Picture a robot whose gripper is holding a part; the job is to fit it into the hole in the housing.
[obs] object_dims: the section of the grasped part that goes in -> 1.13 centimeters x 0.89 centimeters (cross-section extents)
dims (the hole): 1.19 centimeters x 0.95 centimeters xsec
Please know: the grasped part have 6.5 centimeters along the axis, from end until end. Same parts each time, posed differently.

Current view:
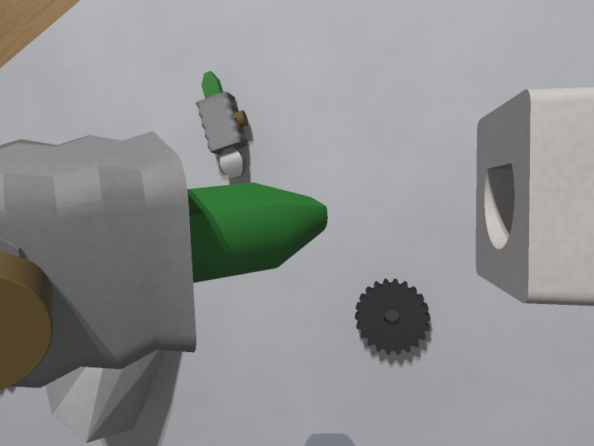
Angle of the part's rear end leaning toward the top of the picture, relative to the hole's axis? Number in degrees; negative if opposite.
-7.0
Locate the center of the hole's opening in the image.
[497, 197]
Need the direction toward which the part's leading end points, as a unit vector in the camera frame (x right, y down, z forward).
[0.93, -0.12, 0.36]

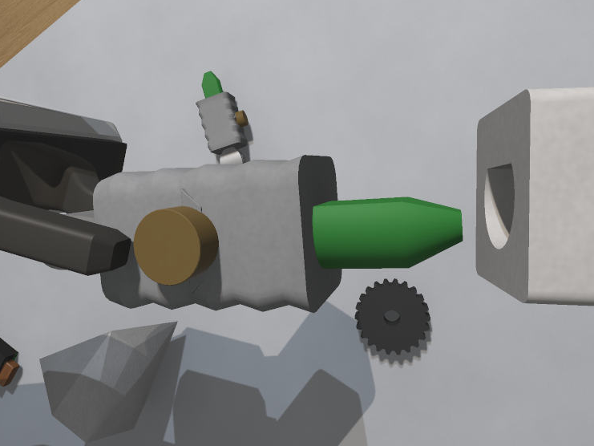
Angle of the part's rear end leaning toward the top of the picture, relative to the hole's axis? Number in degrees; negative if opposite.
-3.4
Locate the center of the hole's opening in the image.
[497, 197]
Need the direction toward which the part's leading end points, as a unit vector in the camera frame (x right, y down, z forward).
[0.94, -0.05, -0.34]

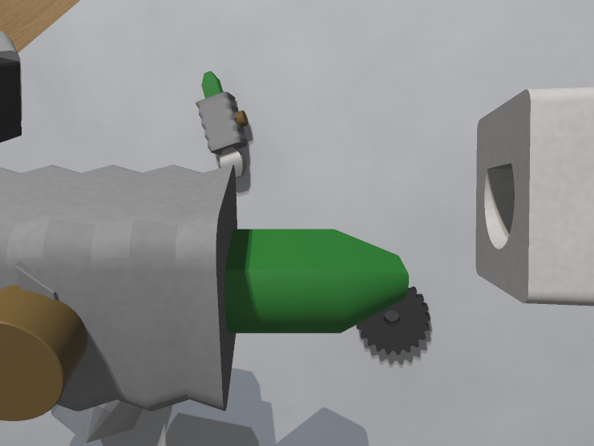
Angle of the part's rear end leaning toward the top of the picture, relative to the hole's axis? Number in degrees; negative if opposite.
-1.0
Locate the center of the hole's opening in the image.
[497, 197]
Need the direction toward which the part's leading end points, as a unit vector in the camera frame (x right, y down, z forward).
[1.00, 0.00, 0.00]

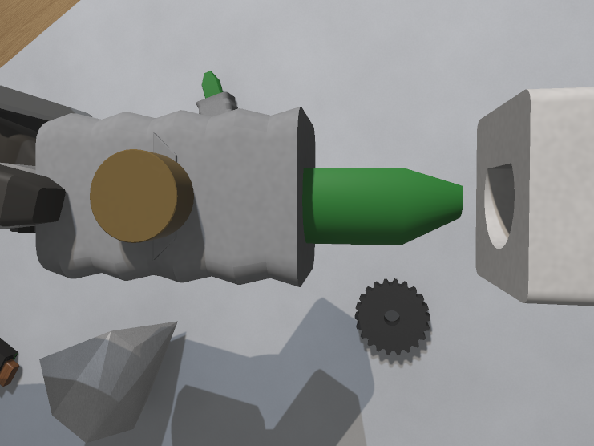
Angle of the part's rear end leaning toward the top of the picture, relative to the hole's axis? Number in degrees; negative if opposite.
0.0
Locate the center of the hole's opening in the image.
[497, 197]
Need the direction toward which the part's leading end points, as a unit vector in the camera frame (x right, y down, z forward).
[0.98, 0.01, -0.18]

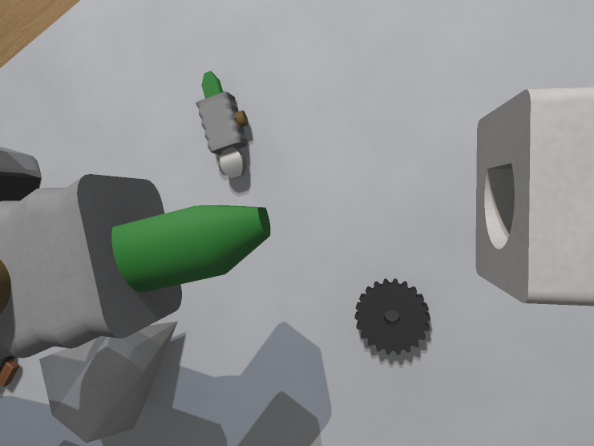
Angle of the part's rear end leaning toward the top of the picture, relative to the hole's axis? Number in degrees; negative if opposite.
-14.1
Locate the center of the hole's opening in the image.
[497, 197]
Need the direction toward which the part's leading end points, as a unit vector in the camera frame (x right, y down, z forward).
[0.95, -0.24, -0.22]

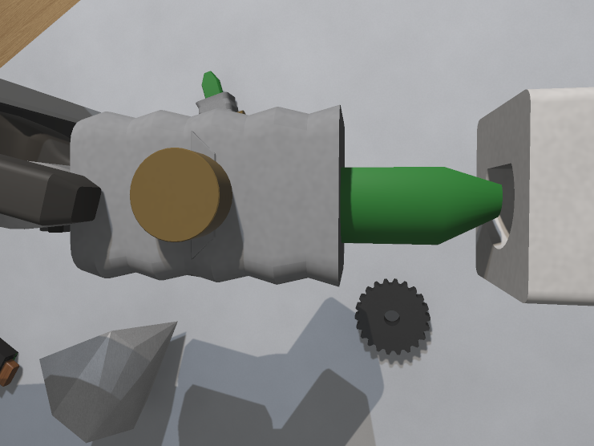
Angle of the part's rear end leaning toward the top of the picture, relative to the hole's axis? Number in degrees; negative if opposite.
0.0
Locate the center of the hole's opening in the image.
[497, 197]
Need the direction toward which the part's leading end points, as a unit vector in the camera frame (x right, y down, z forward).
[0.98, 0.01, -0.18]

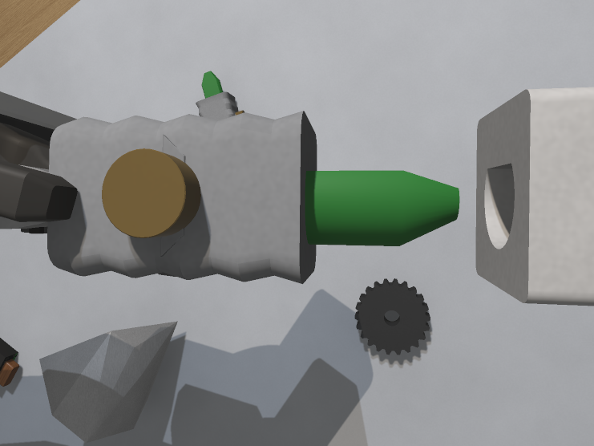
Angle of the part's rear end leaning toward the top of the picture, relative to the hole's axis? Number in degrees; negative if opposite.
0.0
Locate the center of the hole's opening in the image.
[497, 197]
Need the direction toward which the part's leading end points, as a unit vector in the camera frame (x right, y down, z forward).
[0.98, 0.01, -0.18]

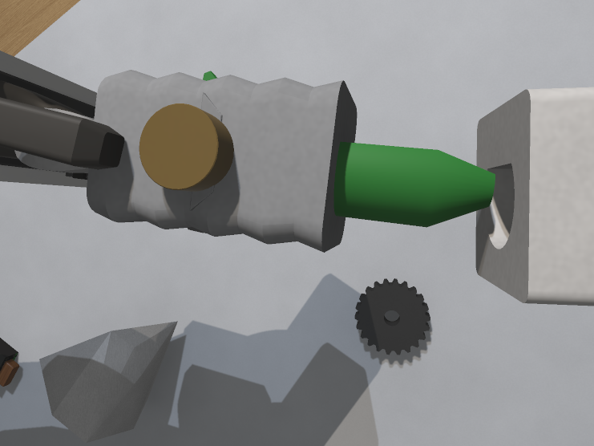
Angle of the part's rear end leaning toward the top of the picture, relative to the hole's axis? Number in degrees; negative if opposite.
6.2
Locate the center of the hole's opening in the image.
[497, 197]
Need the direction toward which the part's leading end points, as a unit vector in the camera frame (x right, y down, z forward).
[0.96, 0.12, -0.26]
